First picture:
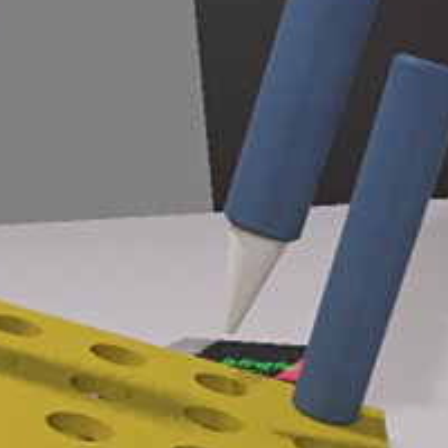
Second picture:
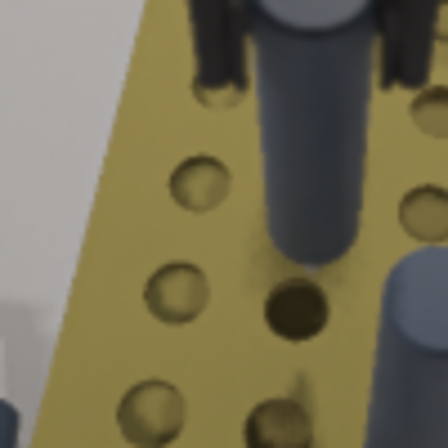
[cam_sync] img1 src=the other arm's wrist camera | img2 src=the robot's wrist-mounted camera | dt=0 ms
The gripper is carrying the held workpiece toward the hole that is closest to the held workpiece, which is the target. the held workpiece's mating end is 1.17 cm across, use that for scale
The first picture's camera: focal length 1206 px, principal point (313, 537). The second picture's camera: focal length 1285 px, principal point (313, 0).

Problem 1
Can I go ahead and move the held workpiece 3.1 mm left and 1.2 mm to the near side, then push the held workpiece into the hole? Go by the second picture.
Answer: No. Tilt the held workpiece's tail end 2° to the far side, pivoting on its tip. Then make that move, and slide it straight in.
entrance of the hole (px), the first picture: (213, 419)
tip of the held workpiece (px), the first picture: (228, 332)
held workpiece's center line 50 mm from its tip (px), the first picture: (309, 73)
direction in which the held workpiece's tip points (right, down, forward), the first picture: [-0.32, 0.86, 0.39]
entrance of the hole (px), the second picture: (297, 309)
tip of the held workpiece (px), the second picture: (313, 268)
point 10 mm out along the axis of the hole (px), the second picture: (296, 289)
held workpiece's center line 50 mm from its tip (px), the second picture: (313, 147)
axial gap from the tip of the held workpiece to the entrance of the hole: 17.0 mm
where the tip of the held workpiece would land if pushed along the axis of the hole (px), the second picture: (313, 303)
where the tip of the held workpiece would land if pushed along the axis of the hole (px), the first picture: (206, 412)
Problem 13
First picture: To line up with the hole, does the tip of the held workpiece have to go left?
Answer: no
